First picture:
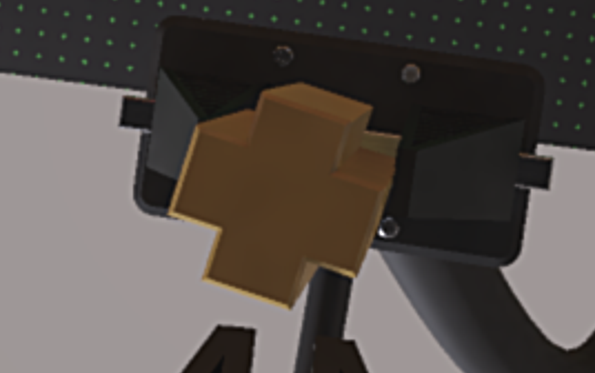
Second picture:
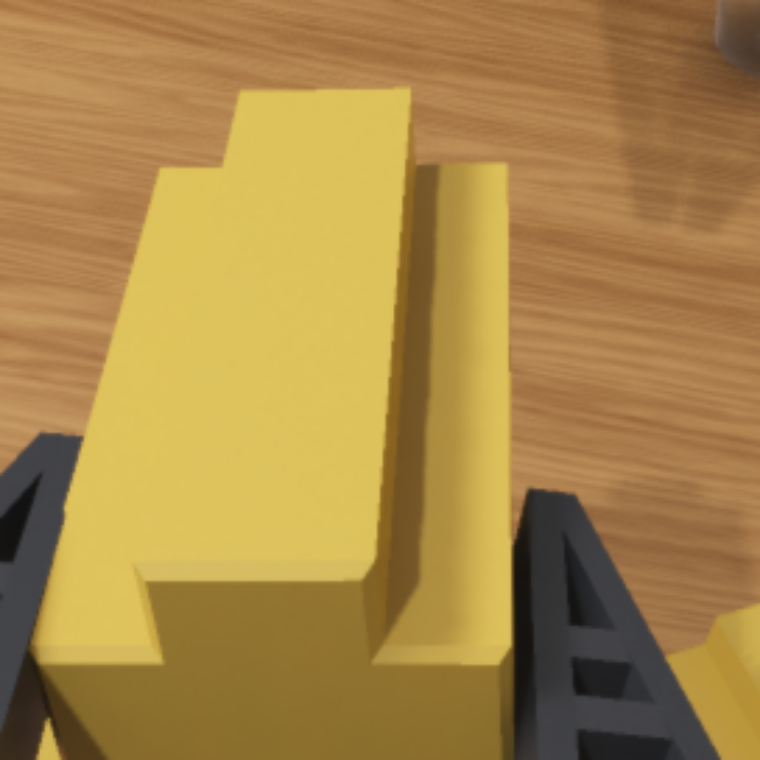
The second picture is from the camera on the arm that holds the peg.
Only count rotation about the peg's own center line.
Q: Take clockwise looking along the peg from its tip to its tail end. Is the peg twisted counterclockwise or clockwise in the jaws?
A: Clockwise
